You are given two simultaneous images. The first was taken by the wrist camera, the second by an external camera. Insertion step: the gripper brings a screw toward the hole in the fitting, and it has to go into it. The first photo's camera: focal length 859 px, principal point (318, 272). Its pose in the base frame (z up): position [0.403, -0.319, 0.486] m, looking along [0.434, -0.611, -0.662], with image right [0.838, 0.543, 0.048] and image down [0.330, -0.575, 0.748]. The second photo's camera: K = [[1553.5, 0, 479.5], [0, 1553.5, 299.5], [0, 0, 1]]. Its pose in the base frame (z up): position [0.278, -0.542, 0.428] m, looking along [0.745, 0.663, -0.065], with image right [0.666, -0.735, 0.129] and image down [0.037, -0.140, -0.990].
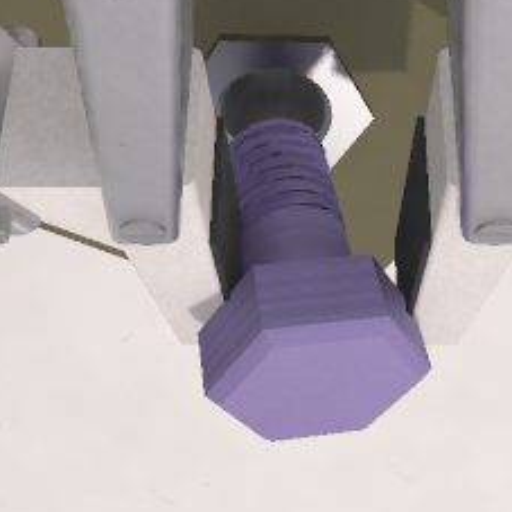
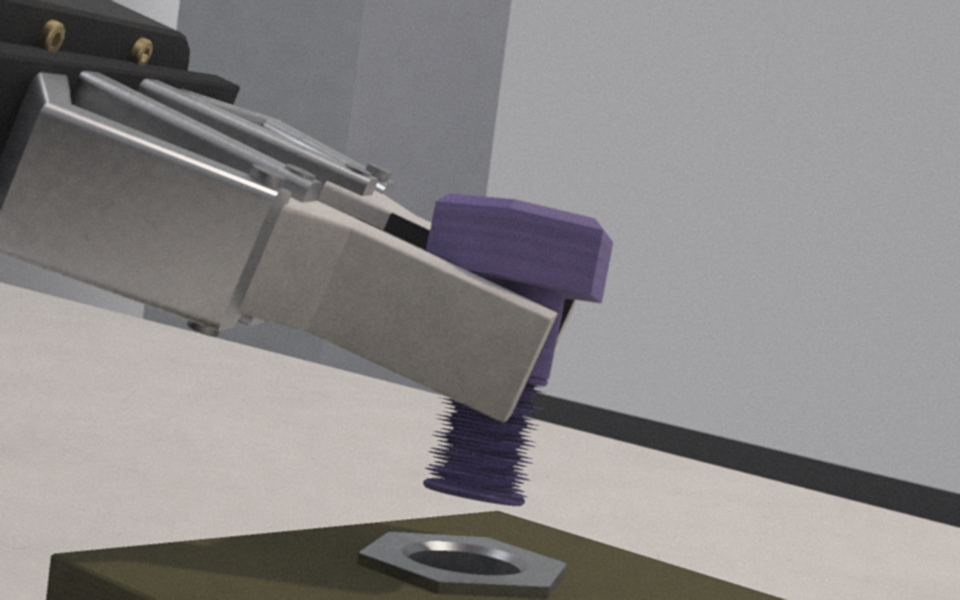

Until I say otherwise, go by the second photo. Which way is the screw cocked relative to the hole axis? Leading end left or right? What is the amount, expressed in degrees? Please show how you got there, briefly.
Leading end at (473, 496)
30 mm back along its center line: (511, 296)
If it were straight, that would be at (499, 294)
The difference has a component of 12.5 px right
At about 6.79 px/mm, that's 12.5 / 6.79 = 1.8 mm
Its tail end leans asin(1.8 / 30) = 3° that way, so its leading end points left
=> Left, 3°

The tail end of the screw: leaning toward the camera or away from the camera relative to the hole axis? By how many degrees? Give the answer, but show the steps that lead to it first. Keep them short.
If it were straight, the screw would be seen about 79° from end-on
It's seen about 86° from end-on
Its tail end leans 86 - 79 = 7° away from the camera, so its leading end points toward the camera
=> Away, 7°

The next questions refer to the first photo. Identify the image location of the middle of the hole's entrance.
(273, 117)

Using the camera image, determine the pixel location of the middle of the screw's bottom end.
(273, 155)

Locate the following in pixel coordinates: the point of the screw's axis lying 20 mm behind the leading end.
(293, 252)

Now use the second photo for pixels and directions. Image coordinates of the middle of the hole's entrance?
(465, 557)

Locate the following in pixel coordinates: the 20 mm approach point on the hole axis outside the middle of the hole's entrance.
(482, 424)

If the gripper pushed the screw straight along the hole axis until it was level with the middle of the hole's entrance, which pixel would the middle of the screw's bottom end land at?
(465, 558)

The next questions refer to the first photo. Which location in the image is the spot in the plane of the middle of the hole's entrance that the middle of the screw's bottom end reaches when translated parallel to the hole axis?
(273, 117)

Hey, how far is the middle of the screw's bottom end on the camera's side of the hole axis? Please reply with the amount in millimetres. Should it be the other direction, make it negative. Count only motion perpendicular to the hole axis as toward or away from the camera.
0.0
